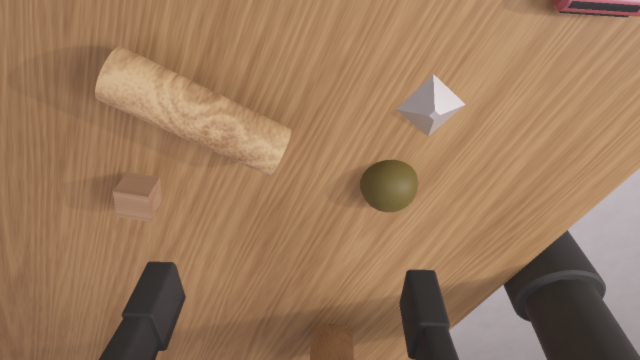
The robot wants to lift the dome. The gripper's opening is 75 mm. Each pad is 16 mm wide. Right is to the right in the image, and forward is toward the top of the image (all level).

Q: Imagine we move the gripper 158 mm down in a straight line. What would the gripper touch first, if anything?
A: Nothing
